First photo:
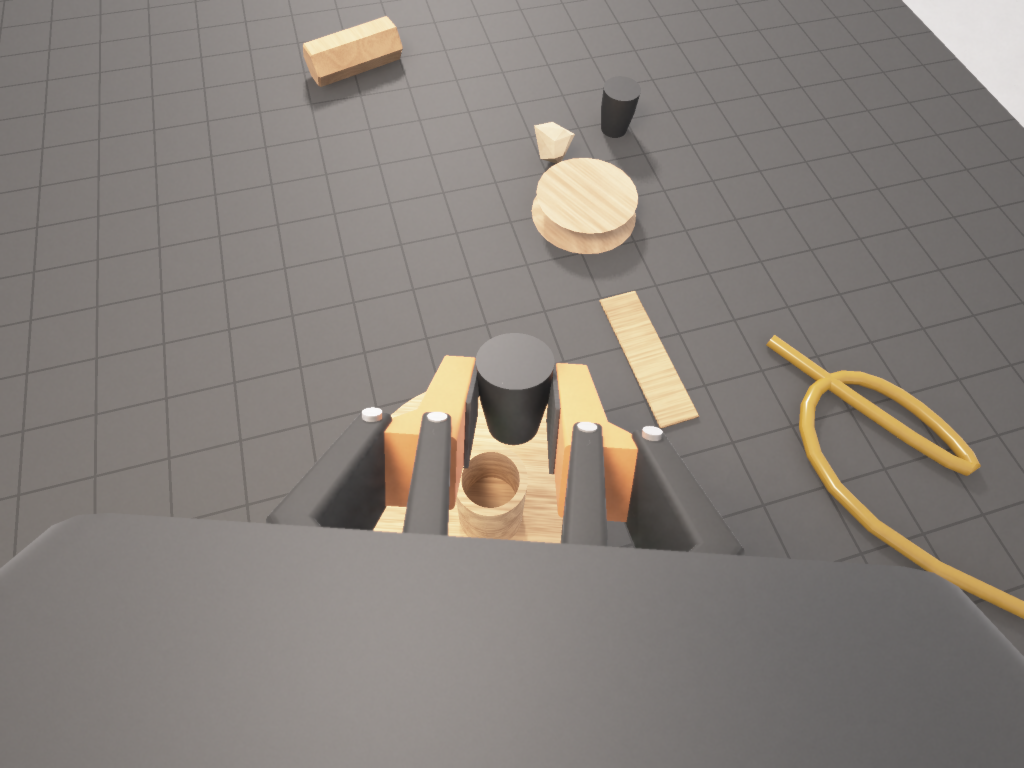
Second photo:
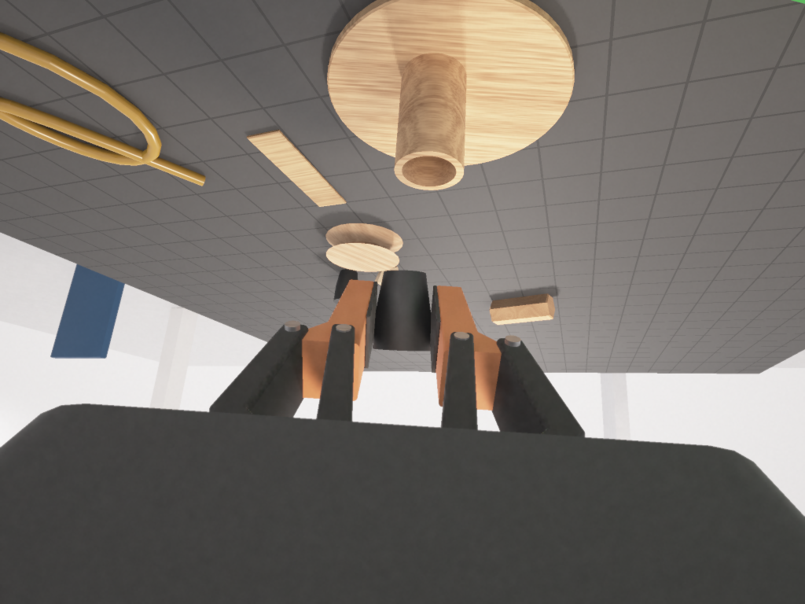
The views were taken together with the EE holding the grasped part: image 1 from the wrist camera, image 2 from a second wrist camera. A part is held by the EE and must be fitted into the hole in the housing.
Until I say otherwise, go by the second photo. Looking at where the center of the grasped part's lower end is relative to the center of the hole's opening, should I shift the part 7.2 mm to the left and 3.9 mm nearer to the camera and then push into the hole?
Not yet. That move goes the wrong way. Swing the part's back end 14° nearer to the camera, pivoting on its leading end. Shift the part 7.2 mm to the right and 3.9 mm nearer to the camera. Then push it straight in.
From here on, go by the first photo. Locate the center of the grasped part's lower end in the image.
[513, 424]
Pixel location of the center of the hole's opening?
[490, 479]
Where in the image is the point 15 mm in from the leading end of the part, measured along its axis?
[514, 394]
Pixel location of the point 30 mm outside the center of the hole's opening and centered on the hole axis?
[490, 450]
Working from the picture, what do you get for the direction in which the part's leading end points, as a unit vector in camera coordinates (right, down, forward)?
[-0.02, 0.67, 0.74]
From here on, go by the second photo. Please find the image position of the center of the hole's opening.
[428, 172]
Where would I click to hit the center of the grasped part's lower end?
[404, 272]
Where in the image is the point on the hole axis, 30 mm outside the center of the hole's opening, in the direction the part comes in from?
[425, 238]
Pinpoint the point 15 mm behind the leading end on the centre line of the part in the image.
[403, 311]
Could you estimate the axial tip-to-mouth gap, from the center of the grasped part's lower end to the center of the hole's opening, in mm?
43.2
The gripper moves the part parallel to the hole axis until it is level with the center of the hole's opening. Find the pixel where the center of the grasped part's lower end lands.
[411, 176]
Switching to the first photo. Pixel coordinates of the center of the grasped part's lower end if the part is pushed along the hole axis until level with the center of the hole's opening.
[509, 470]
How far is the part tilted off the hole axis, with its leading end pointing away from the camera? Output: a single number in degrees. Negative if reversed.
-14
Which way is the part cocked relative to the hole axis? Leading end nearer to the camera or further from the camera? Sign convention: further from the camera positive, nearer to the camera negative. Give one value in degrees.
-14
